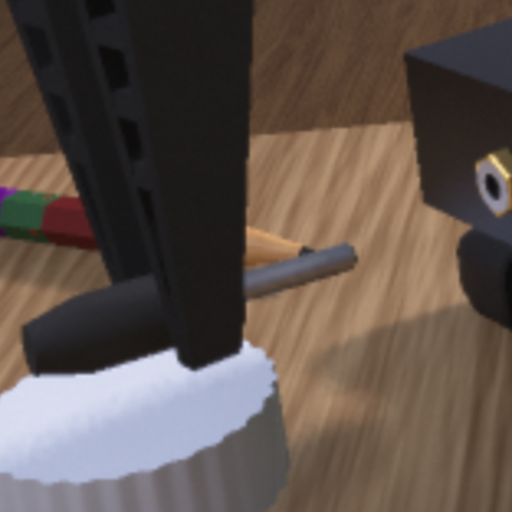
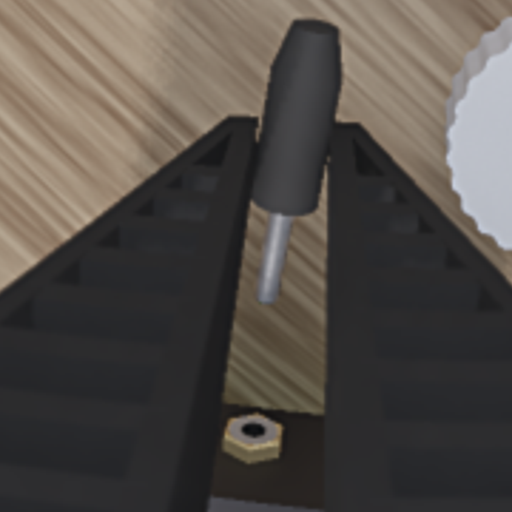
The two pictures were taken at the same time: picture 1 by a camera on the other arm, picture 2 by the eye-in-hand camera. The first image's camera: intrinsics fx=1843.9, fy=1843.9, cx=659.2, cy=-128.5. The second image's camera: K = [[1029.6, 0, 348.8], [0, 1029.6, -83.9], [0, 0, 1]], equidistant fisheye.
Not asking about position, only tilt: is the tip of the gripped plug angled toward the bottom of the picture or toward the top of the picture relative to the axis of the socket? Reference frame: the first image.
Down
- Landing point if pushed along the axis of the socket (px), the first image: (492, 200)
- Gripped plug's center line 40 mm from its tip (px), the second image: (308, 62)
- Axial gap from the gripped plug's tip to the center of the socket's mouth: 24.3 mm
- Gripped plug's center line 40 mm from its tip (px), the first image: (71, 338)
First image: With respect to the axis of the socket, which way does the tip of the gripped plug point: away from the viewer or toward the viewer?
Toward
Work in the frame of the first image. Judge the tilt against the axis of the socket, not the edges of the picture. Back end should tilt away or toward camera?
toward
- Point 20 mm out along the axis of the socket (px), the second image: (259, 329)
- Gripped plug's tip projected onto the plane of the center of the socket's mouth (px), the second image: (258, 422)
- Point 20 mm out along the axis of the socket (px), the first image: (378, 231)
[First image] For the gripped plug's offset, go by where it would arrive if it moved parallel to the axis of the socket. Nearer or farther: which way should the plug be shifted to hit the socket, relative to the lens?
Nearer
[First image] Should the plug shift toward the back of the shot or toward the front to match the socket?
Toward the front
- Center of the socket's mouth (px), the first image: (493, 186)
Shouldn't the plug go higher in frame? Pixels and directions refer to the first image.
Yes
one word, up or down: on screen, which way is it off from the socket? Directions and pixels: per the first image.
down
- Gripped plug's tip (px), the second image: (265, 299)
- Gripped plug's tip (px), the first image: (353, 255)
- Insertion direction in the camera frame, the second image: [-0.08, 0.99, 0.14]
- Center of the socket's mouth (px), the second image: (253, 430)
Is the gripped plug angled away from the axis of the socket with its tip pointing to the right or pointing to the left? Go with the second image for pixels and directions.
Left
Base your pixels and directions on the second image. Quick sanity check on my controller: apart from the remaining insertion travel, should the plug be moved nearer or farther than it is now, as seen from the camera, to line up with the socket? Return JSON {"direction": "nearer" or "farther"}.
{"direction": "nearer"}
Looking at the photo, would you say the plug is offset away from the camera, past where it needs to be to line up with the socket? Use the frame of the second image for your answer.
Yes
